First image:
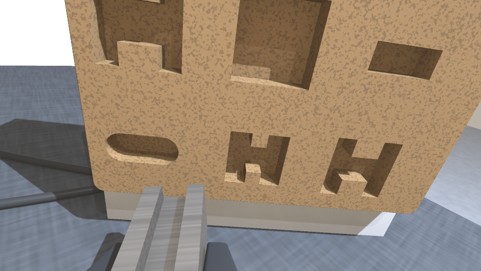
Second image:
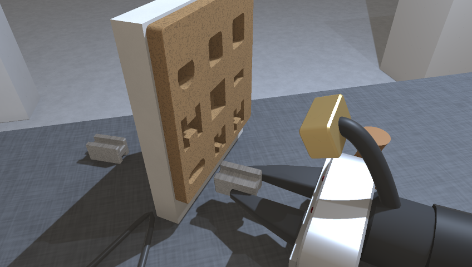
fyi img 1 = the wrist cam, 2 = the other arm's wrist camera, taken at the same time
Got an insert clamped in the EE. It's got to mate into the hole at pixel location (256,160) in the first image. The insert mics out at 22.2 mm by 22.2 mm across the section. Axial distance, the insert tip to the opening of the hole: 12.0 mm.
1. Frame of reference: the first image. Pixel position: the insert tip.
(178, 204)
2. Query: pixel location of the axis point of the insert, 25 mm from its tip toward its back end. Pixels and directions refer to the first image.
(167, 260)
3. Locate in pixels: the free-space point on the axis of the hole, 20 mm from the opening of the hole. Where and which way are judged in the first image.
(261, 189)
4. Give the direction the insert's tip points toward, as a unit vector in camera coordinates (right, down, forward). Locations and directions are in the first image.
[-0.10, -0.44, 0.89]
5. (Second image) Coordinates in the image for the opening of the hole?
(220, 140)
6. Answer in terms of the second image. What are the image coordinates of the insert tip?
(218, 175)
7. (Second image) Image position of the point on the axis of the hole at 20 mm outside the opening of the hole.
(238, 145)
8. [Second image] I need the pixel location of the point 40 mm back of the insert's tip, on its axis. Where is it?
(258, 186)
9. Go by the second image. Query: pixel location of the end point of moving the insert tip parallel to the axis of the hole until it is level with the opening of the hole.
(207, 172)
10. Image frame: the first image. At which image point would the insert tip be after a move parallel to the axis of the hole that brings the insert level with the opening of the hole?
(183, 186)
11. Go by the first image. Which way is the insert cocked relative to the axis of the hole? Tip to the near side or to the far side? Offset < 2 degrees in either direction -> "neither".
neither
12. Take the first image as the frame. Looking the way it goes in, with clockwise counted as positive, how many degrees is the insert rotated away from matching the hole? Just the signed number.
-8
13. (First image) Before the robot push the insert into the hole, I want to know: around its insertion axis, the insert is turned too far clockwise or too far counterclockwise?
Too far counterclockwise
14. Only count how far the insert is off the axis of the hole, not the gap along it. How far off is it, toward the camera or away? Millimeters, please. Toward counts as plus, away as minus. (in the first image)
-16.2 mm
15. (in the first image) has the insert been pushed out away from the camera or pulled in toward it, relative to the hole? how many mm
pushed out away from the camera, 16.2 mm
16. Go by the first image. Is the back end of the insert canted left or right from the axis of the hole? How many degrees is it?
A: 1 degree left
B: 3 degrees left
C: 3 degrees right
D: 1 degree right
C
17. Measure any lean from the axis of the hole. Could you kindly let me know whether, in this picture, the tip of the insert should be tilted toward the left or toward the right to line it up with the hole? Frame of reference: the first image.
The tip should be tilted toward the right.
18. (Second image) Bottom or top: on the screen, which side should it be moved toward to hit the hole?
top
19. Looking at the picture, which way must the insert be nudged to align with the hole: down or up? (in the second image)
Up
